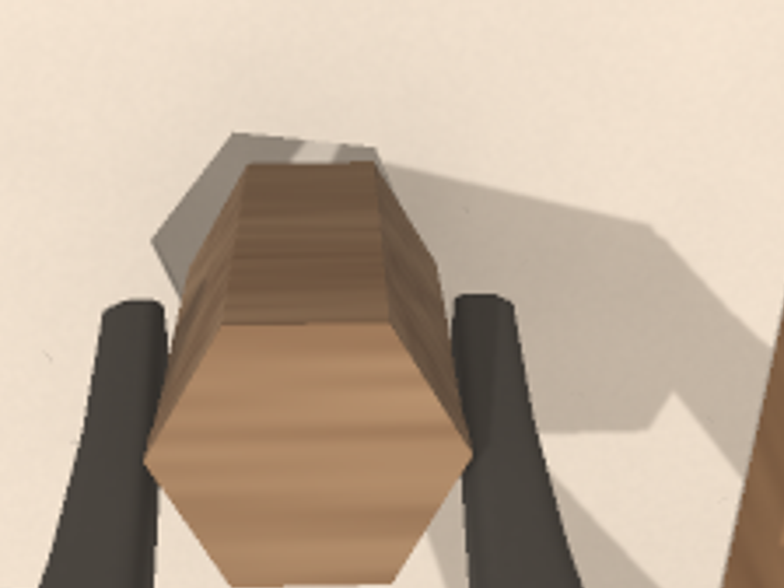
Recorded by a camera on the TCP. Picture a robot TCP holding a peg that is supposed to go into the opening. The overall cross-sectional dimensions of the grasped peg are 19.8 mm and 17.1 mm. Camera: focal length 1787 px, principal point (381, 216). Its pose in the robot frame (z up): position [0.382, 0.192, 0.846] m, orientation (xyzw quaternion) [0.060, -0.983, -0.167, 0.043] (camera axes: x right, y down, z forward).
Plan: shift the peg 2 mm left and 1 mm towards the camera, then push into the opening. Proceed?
Not yet. Tilt the peg's rear end 3° away from the camera, pivoting on its leading end. Roll it 8° clockwise, as seen from its rear end. Then make that move, and slide it straight in.

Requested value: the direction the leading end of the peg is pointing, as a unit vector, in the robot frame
[-0.04, 0.04, -1.00]

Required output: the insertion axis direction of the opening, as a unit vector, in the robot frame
[0.00, 0.00, -1.00]

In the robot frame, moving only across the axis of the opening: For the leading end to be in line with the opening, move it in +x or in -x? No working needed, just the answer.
+x
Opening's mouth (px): (290, 254)
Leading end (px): (312, 266)
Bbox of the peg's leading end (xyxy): [195, 161, 429, 367]
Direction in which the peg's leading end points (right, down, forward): [-0.03, -0.29, 0.96]

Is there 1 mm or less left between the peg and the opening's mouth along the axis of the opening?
Yes
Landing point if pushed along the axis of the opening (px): (312, 263)
